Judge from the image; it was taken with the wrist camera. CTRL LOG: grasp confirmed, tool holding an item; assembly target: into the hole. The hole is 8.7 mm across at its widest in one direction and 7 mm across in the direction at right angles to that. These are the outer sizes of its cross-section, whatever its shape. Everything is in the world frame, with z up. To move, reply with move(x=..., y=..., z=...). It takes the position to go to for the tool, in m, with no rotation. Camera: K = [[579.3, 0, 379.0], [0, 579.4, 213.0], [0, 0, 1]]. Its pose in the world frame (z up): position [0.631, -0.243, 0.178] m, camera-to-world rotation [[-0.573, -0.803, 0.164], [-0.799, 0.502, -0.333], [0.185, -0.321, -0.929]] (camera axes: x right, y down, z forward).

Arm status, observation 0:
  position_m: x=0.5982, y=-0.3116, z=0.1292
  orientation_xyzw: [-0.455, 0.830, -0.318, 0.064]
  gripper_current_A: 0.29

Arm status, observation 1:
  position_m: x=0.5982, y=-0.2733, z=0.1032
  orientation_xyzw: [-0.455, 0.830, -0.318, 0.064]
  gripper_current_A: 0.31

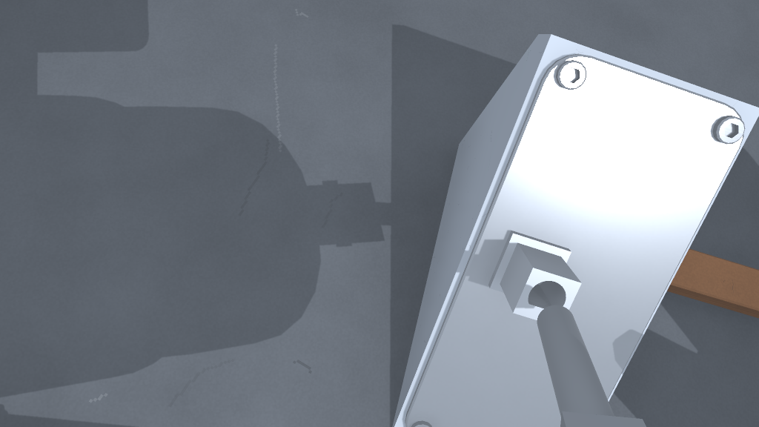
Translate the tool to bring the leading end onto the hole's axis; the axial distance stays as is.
move(x=0.5978, y=-0.2742, z=0.1036)
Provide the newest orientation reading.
[-0.455, 0.830, -0.318, 0.064]
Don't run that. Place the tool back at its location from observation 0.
move(x=0.5982, y=-0.3116, z=0.1292)
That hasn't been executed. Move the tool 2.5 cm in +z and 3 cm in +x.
move(x=0.6282, y=-0.2733, z=0.1282)
